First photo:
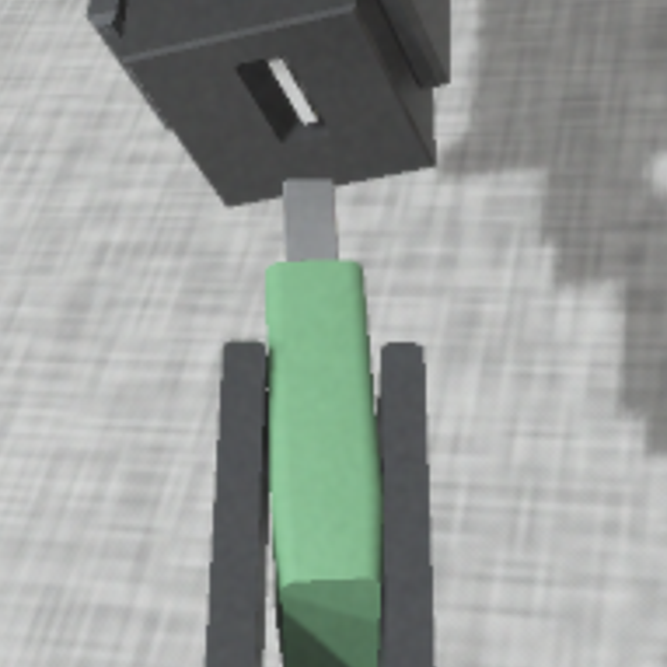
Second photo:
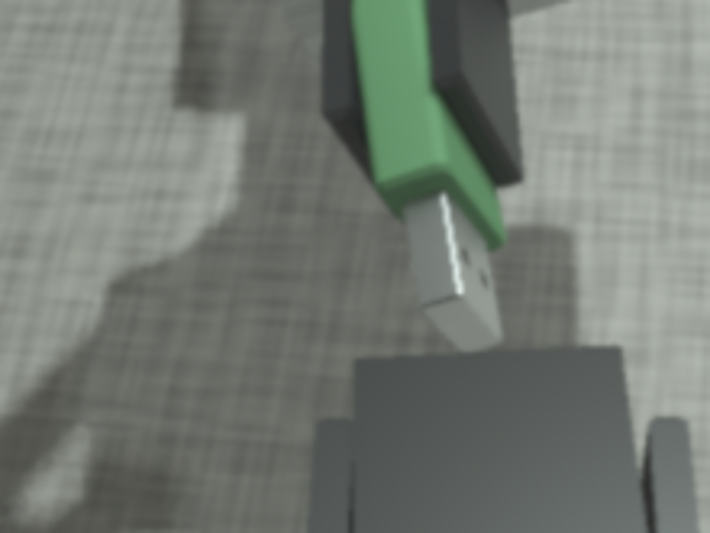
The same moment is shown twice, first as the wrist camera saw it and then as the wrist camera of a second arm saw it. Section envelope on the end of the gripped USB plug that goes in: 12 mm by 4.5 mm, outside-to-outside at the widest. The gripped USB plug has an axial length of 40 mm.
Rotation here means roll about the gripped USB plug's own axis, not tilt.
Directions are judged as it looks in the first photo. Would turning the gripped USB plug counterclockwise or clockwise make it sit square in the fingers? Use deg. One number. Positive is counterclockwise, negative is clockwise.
-0.2
